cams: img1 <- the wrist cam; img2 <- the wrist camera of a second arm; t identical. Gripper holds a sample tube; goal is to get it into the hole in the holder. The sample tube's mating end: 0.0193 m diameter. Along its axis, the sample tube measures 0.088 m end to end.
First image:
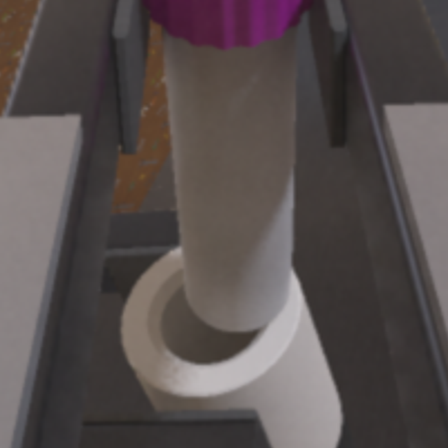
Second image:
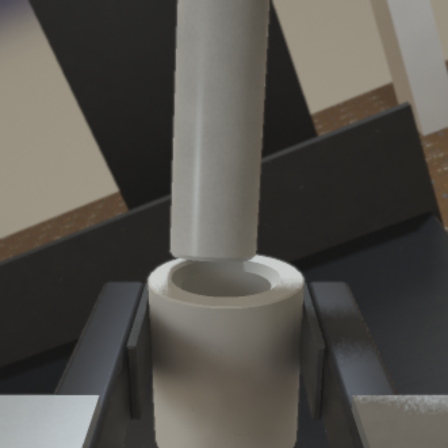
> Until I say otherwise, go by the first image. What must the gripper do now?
Tilt the sample tube's rear end 11° to the left and 8° further from the camera, pivoting on its tip. Shift the sample tube 6.4 mm to the left. Then slide it straight in.
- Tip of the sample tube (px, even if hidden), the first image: (237, 287)
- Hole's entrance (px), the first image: (209, 310)
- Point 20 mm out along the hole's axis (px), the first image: (180, 244)
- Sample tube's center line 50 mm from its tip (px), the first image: (232, 108)
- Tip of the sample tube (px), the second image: (212, 257)
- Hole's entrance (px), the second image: (226, 276)
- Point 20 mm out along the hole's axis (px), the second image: (226, 186)
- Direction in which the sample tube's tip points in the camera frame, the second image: [-0.05, 0.98, 0.19]
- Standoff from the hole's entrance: 2.5 mm
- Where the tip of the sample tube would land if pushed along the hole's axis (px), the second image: (212, 268)
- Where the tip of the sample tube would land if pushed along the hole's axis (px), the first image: (241, 295)
